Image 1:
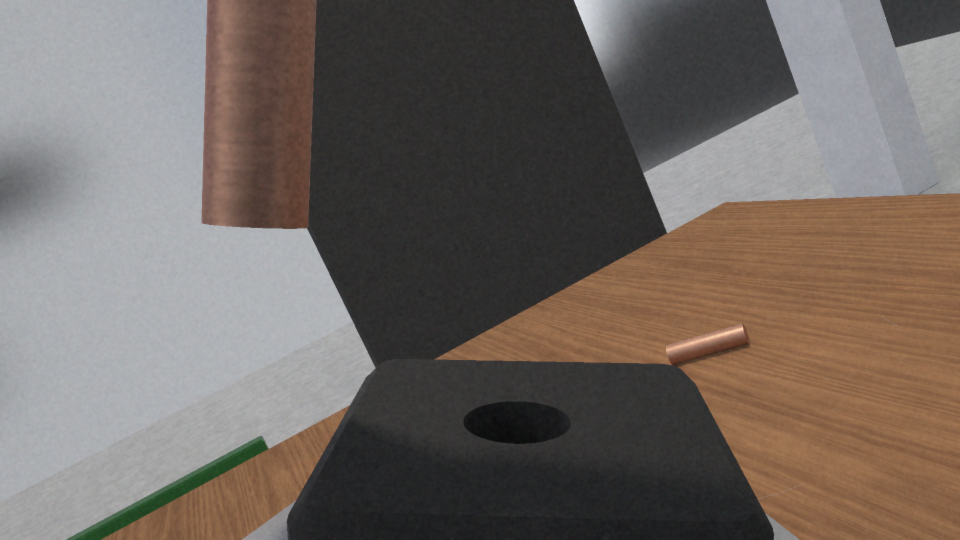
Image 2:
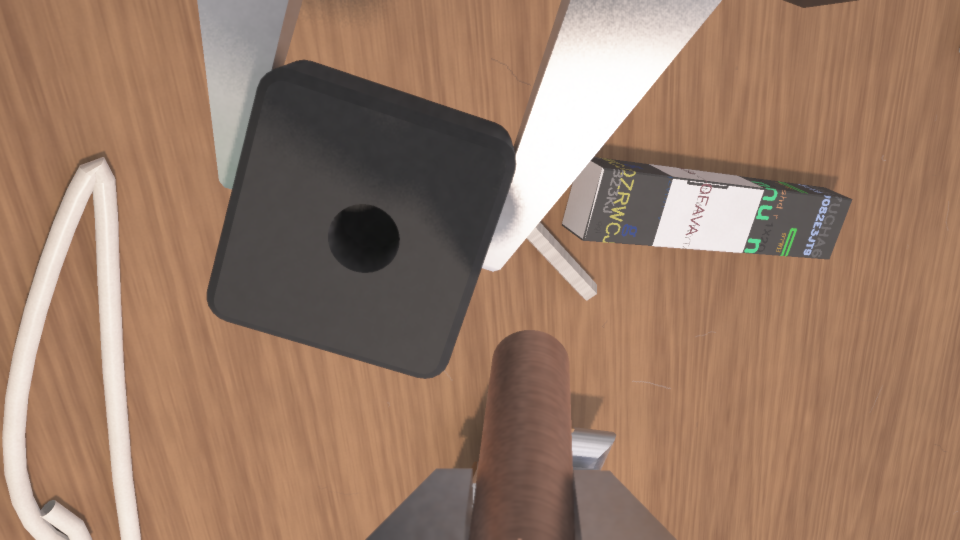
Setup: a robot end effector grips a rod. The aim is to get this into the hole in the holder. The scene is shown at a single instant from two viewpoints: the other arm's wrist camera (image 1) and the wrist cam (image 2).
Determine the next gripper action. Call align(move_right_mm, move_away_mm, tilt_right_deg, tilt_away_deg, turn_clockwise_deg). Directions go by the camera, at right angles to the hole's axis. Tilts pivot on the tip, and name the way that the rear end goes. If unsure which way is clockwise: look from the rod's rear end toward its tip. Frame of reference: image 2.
align(-27.0, -9.8, 4, -7, 0)
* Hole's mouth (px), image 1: (517, 421)
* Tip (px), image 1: (255, 225)
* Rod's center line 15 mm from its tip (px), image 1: (260, 84)
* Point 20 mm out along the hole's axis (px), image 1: (518, 236)
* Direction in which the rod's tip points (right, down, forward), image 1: [-0.06, 0.99, 0.09]
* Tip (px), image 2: (530, 363)
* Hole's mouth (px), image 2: (363, 238)
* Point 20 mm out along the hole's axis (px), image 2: (345, 279)
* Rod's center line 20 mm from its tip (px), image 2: (526, 449)
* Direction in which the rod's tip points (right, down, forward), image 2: [0.07, -0.41, 0.91]
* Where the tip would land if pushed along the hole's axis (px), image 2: (522, 312)
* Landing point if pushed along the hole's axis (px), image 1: (266, 401)
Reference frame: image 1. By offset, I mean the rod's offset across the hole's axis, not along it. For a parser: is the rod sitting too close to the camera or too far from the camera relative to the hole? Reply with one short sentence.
It is too far from the camera.
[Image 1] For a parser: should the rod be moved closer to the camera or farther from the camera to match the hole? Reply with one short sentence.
It should be moved closer to the camera.
